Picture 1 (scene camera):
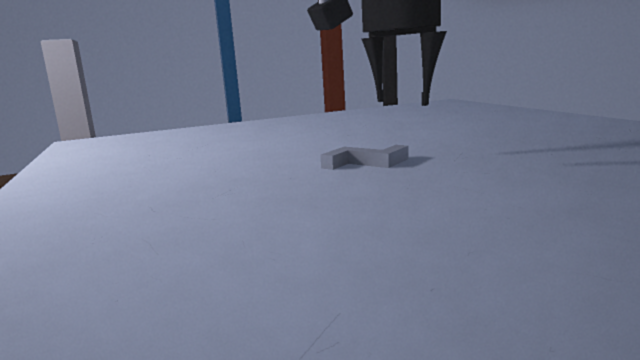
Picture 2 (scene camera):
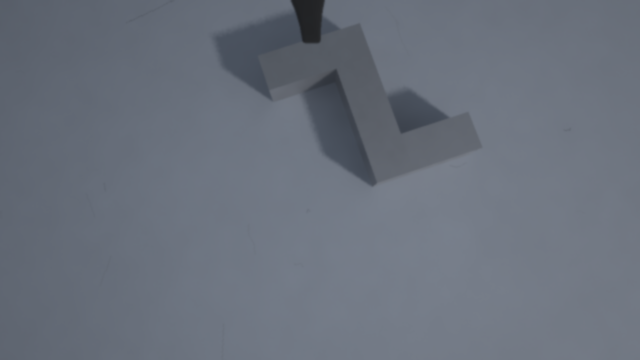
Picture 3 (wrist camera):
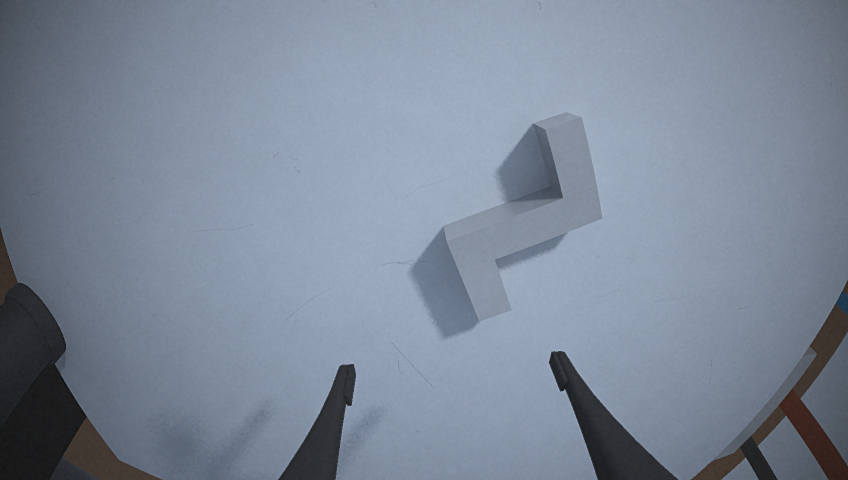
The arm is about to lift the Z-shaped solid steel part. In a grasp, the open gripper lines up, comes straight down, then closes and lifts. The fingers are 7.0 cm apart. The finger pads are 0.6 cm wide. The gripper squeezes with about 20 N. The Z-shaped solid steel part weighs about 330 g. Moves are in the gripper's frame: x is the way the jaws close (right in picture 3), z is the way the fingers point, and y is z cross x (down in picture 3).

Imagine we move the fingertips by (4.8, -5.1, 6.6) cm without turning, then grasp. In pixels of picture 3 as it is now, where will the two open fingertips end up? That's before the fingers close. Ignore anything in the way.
(468, 167) and (607, 168)

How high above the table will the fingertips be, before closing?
0.7 cm

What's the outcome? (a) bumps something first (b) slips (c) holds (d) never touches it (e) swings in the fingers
e

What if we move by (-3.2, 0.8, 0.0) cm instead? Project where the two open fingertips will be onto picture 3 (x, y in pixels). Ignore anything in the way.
(277, 380) and (461, 379)

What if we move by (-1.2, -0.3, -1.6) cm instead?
(313, 396) and (531, 387)

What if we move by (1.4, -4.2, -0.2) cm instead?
(380, 269) and (613, 256)

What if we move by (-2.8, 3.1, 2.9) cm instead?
(315, 368) and (462, 365)

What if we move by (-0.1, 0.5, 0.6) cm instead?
(357, 367) and (541, 356)

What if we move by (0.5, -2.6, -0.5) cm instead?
(355, 320) and (581, 306)
